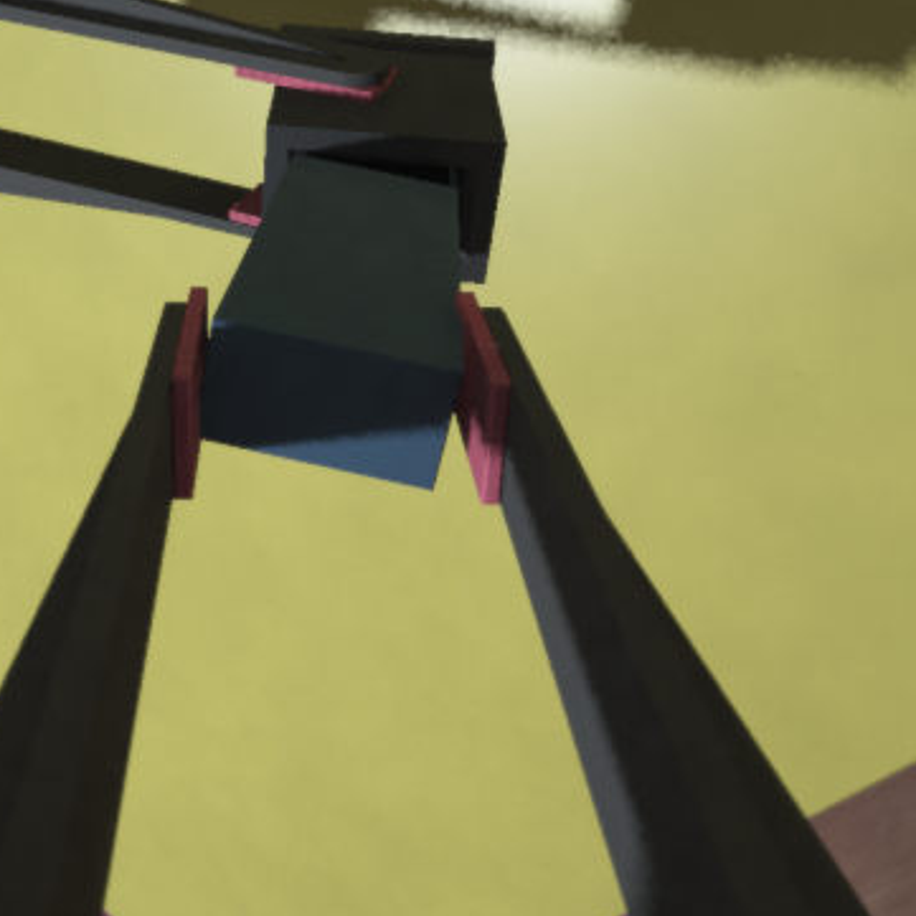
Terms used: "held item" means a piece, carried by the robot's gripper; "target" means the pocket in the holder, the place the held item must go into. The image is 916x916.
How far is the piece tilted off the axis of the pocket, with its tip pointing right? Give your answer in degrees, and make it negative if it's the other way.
3

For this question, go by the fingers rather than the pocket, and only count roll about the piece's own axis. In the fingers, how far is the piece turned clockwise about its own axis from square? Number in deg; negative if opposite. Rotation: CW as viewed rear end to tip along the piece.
9

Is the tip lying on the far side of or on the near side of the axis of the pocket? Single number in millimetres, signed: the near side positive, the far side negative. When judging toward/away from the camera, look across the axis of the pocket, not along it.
0.2

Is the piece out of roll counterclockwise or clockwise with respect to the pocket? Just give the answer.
clockwise

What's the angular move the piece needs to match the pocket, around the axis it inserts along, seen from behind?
6 degrees counterclockwise

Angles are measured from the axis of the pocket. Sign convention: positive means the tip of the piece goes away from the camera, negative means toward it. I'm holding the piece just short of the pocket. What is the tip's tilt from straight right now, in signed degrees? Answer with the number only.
11

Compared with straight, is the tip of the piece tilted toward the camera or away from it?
The tip is tilted 11° away from the camera.

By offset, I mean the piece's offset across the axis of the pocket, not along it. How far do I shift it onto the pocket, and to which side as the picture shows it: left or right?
2.3 mm to the right

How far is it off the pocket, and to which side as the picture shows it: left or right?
2.3 mm to the left
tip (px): [366, 212]
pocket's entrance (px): [379, 207]
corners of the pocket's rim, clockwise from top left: [298, 159], [467, 172], [456, 253], [293, 240]
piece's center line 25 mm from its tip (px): [357, 255]
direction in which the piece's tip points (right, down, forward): [0.11, -0.34, 0.93]
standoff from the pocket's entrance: 2.7 mm
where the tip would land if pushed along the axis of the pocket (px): [366, 205]
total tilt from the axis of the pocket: 11°
